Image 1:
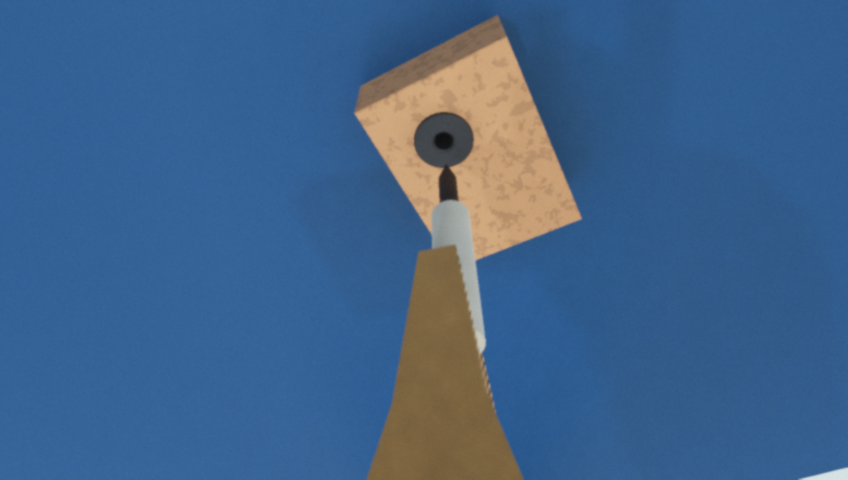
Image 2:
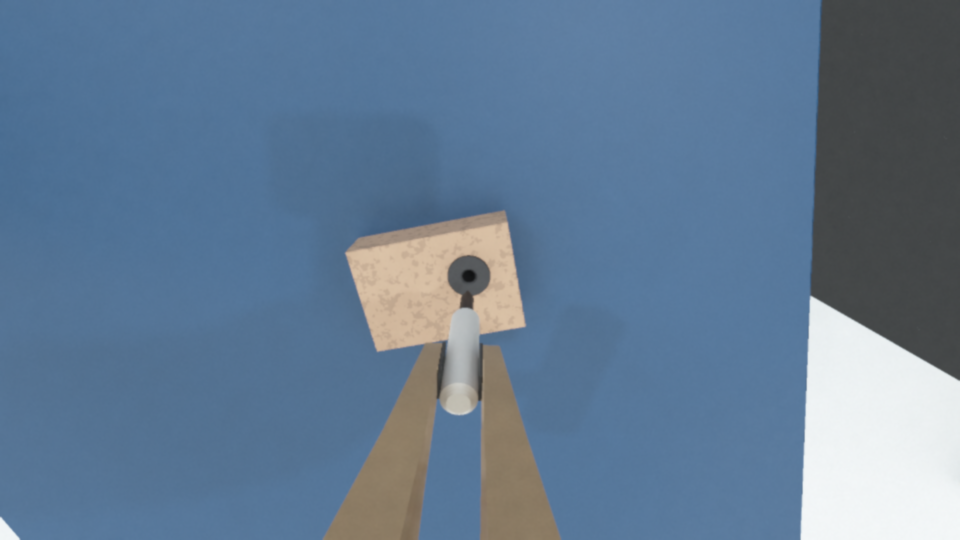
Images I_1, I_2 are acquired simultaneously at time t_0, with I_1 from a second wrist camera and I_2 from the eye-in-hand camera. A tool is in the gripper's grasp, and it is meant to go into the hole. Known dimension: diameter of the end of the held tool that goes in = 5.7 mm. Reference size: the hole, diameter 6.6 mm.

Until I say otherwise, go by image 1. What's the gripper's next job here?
It's lined up and straight, so guide it straight in.
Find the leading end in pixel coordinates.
x=446, y=165
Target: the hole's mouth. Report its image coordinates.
x=443, y=142
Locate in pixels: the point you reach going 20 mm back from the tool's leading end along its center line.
x=449, y=199
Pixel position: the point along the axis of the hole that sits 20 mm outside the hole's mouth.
x=446, y=171
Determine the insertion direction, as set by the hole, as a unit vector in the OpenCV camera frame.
[-0.01, -0.61, 0.79]
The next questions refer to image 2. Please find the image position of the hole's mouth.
x=468, y=276
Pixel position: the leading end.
x=467, y=291
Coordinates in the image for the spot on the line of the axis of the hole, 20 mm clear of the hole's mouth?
x=467, y=293
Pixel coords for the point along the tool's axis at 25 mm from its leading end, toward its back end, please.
x=465, y=316
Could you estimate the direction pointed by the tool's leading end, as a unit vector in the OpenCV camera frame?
[0.01, -0.35, 0.94]
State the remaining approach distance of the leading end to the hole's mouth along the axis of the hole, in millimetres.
16.5 mm
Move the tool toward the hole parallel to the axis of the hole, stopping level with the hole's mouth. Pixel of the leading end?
x=468, y=277
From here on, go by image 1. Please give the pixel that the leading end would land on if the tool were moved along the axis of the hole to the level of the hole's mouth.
x=444, y=142
